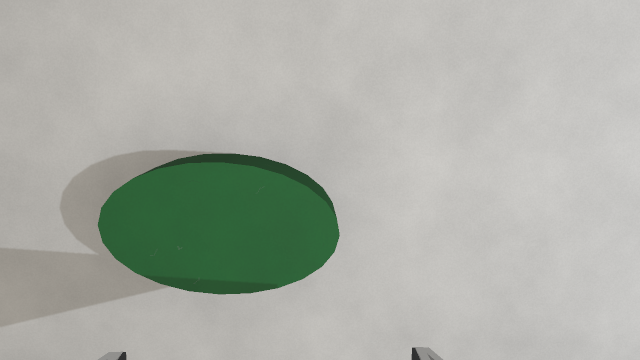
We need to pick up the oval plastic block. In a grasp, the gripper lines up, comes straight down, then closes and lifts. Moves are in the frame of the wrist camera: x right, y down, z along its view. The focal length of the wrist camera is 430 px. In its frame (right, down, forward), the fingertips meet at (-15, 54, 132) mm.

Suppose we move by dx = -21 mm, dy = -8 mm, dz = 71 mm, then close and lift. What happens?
A finger catches its edge, and pushes it aside.

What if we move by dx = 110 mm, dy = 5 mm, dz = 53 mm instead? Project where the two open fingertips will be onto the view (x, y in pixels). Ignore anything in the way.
(440, 318) and (638, 315)
